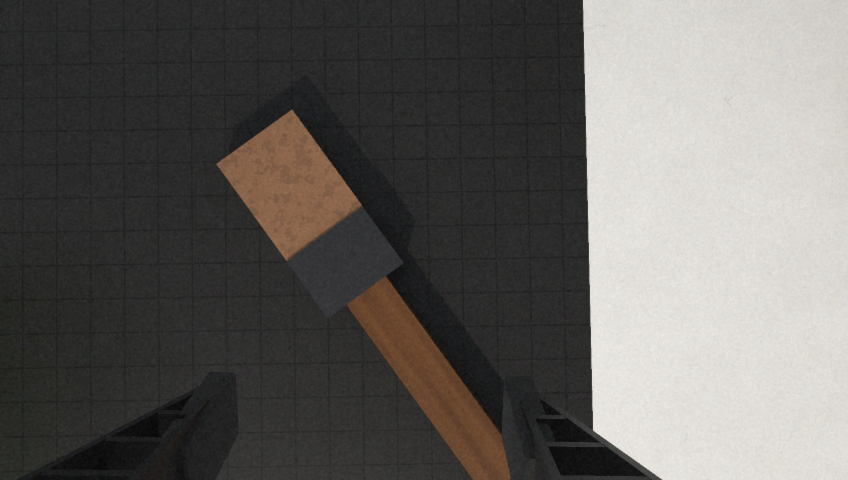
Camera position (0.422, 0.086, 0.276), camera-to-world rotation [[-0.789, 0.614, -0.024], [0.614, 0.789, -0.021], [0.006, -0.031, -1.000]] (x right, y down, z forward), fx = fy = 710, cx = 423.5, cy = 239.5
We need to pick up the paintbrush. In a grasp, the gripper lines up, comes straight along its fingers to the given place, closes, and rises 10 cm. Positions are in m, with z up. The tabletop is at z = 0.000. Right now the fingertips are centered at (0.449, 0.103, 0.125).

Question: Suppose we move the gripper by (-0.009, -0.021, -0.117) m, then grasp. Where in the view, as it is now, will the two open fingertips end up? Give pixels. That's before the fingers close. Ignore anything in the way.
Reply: (302, 284) and (451, 286)

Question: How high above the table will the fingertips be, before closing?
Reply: 0.008 m

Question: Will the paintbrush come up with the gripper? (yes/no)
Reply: no

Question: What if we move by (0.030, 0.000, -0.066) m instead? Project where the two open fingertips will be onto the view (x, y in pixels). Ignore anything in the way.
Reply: (214, 422) and (399, 424)

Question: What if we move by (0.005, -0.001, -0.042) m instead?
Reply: (260, 383) and (467, 385)

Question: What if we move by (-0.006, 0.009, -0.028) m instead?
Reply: (308, 394) and (532, 397)

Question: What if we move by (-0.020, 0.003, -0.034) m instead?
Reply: (341, 339) and (556, 342)

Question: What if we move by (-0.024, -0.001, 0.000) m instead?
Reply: (327, 329) and (590, 333)

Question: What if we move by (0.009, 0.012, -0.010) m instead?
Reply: (251, 460) and (500, 463)
